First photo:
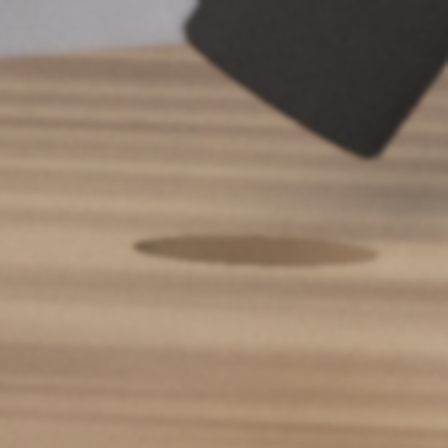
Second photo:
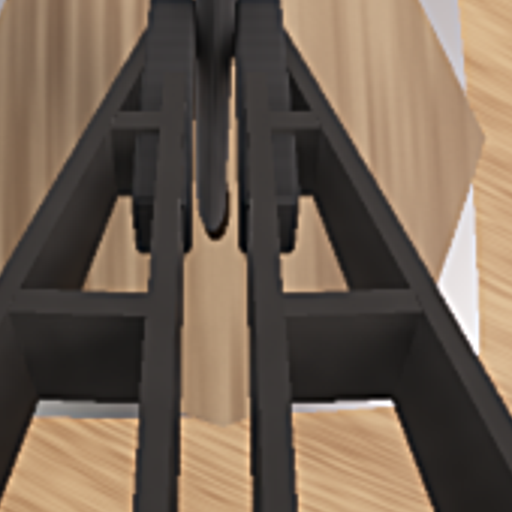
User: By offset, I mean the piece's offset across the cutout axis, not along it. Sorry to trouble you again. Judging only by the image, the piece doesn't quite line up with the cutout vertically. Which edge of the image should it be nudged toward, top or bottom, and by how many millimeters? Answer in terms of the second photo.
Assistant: Bottom, 0.6 mm
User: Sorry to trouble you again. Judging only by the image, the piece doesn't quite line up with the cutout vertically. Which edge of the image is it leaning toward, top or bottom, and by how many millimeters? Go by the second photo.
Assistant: Top, 0.6 mm
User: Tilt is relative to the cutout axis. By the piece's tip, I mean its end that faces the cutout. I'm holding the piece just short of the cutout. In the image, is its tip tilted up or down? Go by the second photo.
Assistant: Down
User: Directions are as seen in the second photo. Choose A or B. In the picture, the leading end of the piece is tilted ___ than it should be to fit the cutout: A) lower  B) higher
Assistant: A
